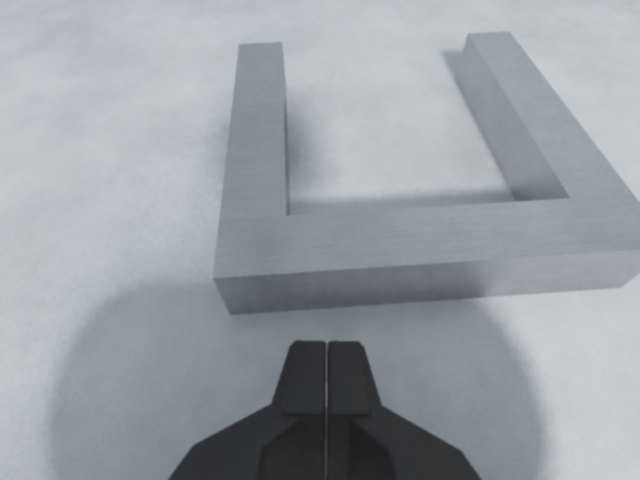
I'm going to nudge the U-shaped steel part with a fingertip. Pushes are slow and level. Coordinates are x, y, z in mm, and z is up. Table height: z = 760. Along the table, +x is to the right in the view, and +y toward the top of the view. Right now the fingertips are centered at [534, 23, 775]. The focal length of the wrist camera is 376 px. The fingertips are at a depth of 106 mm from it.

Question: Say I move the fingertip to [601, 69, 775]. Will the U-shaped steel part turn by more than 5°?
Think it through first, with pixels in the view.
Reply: The push goes from [326, 377] to [513, 245].
In the view, it goes mostly right.
The center of mass is at [404, 169].
The push's line passes below the center of mass.
Pushing right, below the center of mass, turns it counterclockwise.
Answer: Yes.
